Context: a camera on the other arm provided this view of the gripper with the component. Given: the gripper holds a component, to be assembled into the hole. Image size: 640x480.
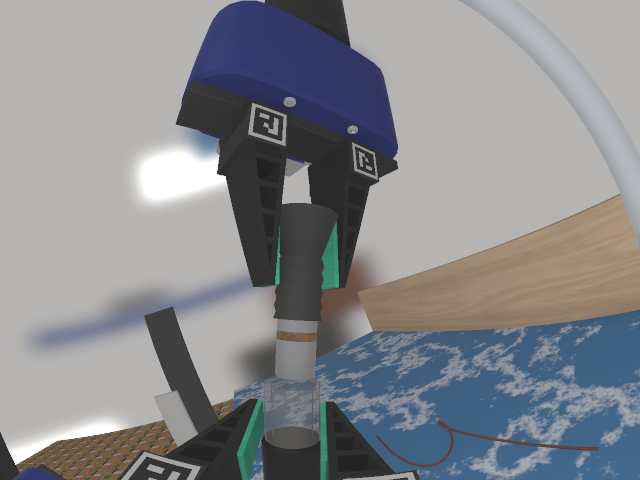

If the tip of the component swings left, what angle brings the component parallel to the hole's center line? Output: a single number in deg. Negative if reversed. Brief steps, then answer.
Tip at [294, 375]
50 mm back along its center line: [301, 249]
If it were straight, that would be at [295, 249]
The difference has a component of 5.7 px right
At about 2.5 px/mm, that's 5.7 / 2.5 = 2.3 mm
Its rear end leans asin(2.3 / 50) = 3° that way, so its tip points left
=> -3
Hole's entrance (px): [291, 383]
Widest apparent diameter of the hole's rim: 42 px
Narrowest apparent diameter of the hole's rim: 10 px
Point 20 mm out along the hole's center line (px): [291, 332]
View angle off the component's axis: 76°
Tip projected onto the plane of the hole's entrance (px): [294, 381]
